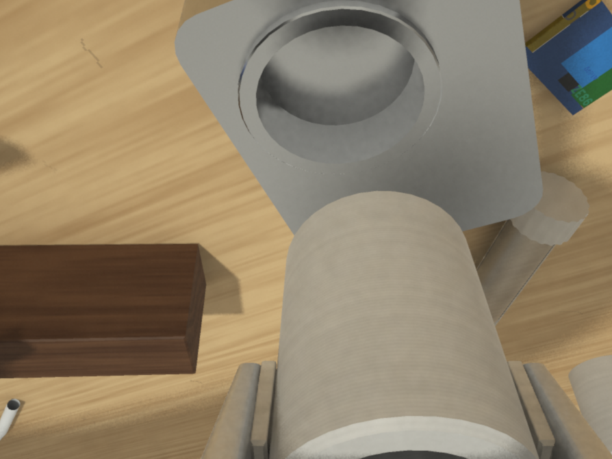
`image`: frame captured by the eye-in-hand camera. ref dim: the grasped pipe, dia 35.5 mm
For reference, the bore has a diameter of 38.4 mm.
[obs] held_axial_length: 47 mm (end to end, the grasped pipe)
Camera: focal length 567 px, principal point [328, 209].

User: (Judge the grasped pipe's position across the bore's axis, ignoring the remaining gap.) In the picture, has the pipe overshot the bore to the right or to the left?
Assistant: It has overshot to the right.

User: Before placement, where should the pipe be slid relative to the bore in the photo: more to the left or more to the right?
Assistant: It should be slid more to the left.

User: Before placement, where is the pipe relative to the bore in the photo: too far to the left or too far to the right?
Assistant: It's too far to the right.

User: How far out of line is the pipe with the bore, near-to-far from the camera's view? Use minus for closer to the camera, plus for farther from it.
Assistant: +10 mm

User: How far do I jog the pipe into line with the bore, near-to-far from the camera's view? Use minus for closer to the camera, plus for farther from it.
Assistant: -10 mm

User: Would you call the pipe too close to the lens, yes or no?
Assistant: No

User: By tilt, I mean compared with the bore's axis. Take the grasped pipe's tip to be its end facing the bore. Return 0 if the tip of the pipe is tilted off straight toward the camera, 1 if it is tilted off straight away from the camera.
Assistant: 1

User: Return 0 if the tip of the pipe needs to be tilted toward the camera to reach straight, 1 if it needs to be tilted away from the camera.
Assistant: 0

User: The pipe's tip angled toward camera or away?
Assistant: away
